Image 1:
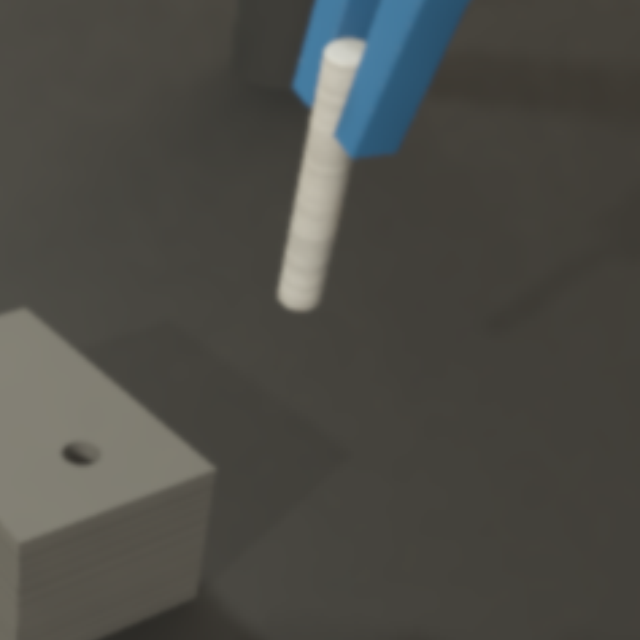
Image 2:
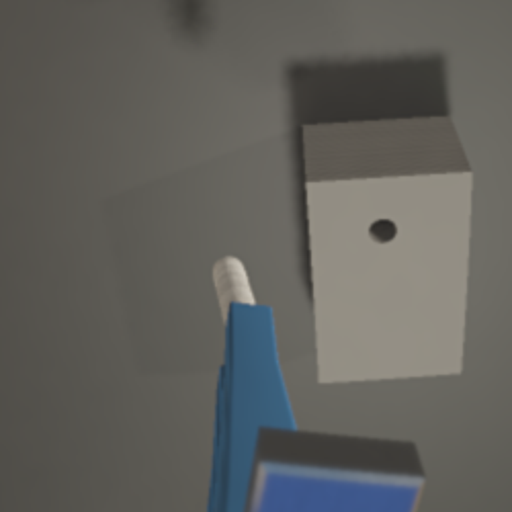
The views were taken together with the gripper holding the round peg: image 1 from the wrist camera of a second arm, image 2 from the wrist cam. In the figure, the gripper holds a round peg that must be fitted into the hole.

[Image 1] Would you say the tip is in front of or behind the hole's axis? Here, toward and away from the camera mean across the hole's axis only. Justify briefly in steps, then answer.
Image 1: tip at (299, 297), hole at (81, 453)
Image 2: tip at (227, 270), hole at (382, 231)
Let g be the gap along the axis, d the offset away from image 1's camera, and s the offset to the right in image 1
s ≈ 39.6 mm
In image 1 it looks 34.6 mm out along the axis: 0.8 g + 0.6 d - 0.06 s = 34.6
In image 2 it looks -40.8 mm across the axis (right is positive): -0.77 d - 0.64 s = -40.8
Solving: g = 31.2 mm, d = 20.1 mm
Final answer: behind
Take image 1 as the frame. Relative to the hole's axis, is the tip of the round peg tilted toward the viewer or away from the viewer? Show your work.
If it were straight, the round peg would be seen about 62° from end-on
It's seen about 47° from end-on
Its back end leans 62 - 47 = 15° toward the viewer, so its tip points away from the viewer
Final answer: away
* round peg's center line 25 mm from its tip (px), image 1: (319, 199)
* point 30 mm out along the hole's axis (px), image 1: (89, 331)
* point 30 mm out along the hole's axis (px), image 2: (394, 292)
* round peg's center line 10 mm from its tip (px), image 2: (232, 287)
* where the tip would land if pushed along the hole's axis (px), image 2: (232, 206)
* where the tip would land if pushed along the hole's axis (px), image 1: (275, 424)
